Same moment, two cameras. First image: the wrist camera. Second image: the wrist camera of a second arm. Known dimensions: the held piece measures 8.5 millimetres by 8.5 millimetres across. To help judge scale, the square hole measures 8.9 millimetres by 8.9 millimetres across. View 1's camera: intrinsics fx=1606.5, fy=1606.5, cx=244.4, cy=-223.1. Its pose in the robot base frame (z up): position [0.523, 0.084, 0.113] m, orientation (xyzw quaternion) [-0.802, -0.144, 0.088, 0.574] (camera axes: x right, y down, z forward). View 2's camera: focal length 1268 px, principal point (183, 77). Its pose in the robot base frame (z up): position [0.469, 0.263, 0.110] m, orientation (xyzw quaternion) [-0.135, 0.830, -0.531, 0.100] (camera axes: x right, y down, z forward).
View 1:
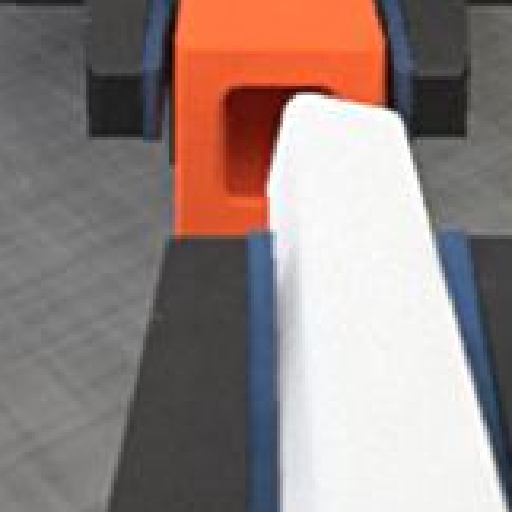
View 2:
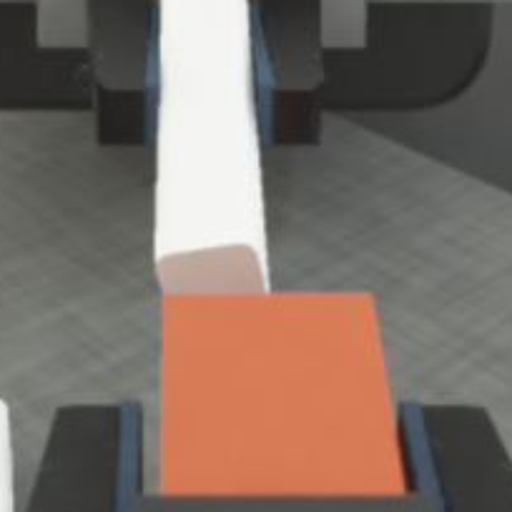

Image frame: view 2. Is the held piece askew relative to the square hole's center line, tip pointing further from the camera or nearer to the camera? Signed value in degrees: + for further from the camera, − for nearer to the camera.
0

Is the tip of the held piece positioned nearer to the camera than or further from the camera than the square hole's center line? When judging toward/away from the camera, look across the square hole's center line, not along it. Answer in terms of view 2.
nearer

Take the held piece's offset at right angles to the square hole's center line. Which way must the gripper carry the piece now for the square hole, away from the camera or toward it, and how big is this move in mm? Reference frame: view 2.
Away from the camera, 1.8 mm.

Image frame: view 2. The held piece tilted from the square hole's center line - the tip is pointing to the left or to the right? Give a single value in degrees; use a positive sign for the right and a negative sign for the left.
0

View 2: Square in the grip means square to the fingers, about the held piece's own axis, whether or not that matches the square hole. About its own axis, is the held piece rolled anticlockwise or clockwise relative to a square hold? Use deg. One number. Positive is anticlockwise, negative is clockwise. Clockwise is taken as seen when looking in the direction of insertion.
-12

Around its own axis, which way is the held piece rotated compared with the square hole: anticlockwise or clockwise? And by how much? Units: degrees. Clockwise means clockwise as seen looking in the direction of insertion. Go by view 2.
12 degrees clockwise

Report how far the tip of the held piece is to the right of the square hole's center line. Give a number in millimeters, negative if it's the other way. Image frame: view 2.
-3.8

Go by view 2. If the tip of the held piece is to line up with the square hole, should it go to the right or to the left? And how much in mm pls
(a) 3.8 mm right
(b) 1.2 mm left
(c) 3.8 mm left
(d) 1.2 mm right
a
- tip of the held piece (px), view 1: (335, 159)
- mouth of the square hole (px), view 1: (279, 144)
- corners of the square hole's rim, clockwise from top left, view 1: (220, 87), (339, 88), (338, 201), (220, 201)
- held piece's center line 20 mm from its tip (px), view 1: (354, 286)
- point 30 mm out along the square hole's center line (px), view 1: (289, 337)
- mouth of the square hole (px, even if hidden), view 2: (263, 360)
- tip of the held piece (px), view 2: (213, 284)
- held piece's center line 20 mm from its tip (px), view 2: (209, 135)
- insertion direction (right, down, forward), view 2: [0.00, 0.58, -0.81]
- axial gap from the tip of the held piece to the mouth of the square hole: 6.8 mm
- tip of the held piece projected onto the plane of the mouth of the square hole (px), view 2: (214, 346)
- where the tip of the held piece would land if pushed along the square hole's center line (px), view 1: (330, 124)

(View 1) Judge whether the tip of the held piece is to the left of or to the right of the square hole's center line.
right

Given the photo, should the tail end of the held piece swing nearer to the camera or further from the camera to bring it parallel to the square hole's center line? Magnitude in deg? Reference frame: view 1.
0 degrees
